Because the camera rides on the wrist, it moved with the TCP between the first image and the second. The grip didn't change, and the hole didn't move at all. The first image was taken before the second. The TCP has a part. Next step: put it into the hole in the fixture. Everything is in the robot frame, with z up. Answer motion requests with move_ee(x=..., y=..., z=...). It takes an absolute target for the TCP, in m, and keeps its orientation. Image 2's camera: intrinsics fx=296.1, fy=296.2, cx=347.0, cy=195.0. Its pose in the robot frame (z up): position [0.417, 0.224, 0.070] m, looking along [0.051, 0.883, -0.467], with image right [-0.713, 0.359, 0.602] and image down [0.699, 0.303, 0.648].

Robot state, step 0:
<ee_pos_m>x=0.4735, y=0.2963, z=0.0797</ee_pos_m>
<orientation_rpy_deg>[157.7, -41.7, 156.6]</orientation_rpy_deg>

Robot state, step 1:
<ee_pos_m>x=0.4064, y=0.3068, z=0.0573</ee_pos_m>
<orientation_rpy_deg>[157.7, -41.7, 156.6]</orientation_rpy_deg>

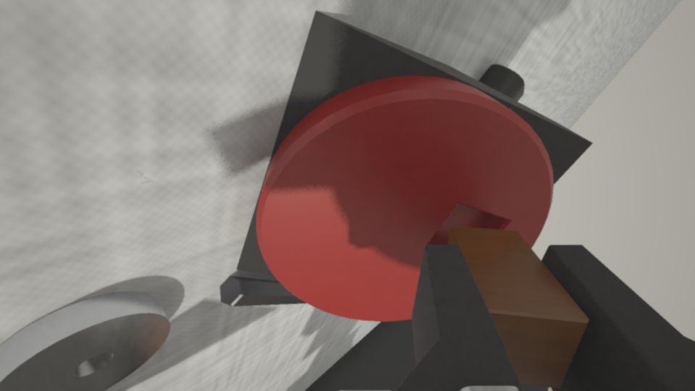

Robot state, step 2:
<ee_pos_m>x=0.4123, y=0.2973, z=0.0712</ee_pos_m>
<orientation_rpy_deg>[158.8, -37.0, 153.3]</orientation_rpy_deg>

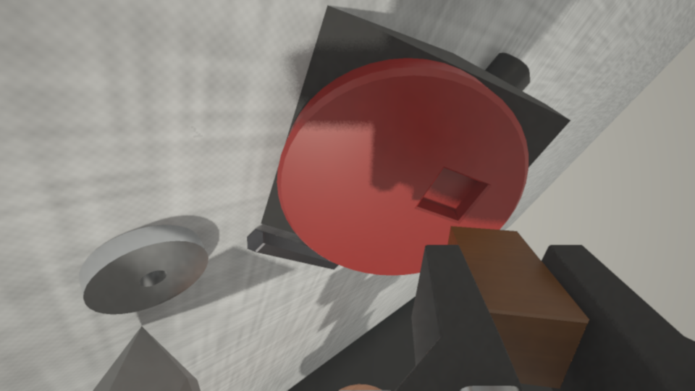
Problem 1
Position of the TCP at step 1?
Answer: x=0.4064, y=0.3068, z=0.0573
